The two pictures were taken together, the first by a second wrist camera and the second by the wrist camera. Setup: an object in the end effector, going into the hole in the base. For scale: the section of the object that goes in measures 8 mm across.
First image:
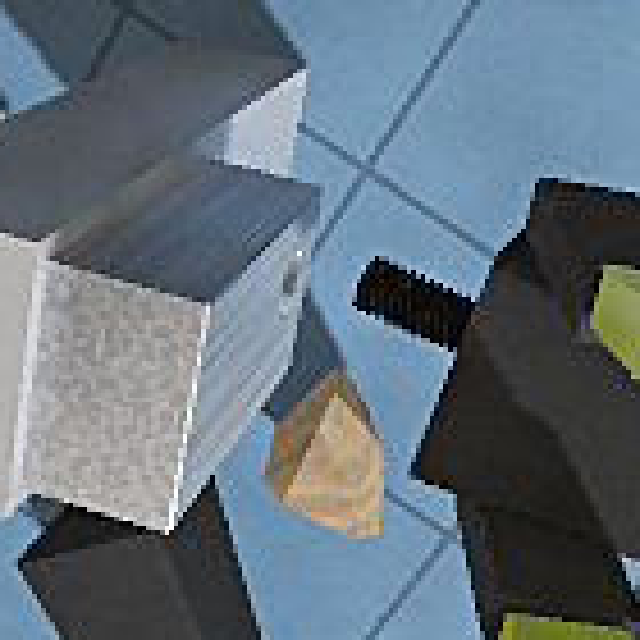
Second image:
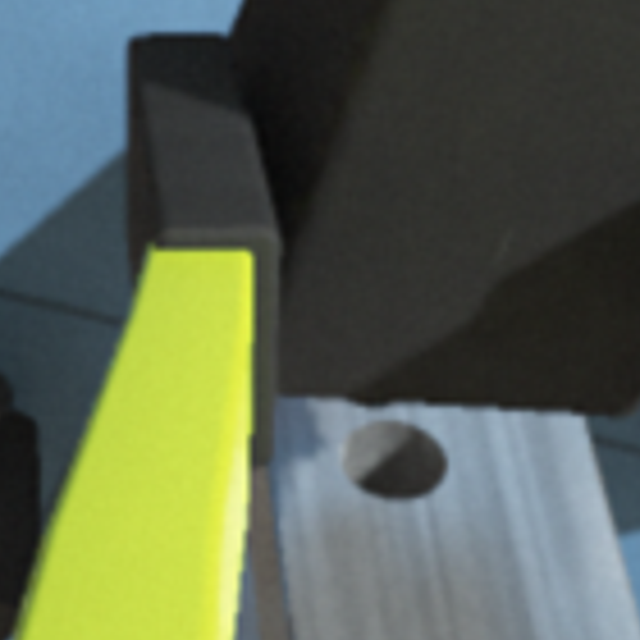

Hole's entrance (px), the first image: (289, 285)
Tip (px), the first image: (365, 281)
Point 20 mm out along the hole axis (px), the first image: (435, 325)
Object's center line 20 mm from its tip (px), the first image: (505, 345)
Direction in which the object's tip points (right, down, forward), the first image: [-0.88, -0.41, 0.22]
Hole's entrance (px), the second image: (393, 459)
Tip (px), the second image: (365, 372)
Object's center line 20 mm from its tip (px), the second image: (423, 213)
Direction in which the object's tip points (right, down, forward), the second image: [-0.12, 0.70, 0.70]
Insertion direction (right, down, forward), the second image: [0.01, 0.79, 0.62]
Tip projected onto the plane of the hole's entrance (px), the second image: (356, 452)
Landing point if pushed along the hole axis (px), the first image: (295, 262)
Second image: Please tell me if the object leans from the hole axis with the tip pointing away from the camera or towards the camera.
Away
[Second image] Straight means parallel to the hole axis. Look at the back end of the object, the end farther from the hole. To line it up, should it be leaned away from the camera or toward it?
Away
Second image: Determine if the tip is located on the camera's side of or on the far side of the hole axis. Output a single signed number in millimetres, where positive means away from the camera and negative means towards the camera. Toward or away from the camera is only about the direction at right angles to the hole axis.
0.2
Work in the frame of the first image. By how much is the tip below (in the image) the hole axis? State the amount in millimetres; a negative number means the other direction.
-3.1
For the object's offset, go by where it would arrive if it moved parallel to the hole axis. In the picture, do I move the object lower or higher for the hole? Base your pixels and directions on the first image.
Move it lower in the picture.
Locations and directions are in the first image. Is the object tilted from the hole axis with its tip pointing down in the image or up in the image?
Up
